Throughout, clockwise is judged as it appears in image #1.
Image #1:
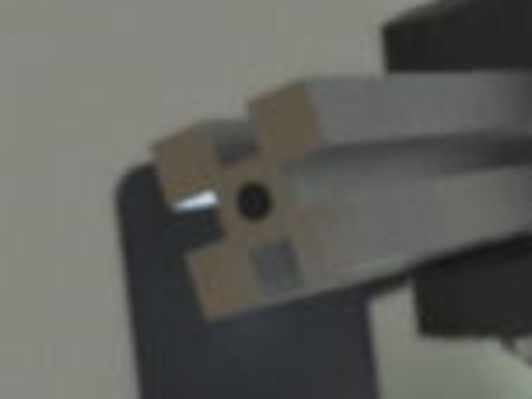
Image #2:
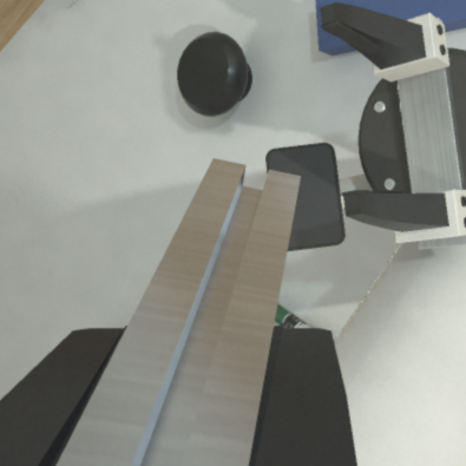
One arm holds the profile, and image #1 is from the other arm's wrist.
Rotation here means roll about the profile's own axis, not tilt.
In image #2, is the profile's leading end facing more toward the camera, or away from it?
away
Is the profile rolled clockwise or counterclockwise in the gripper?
counterclockwise
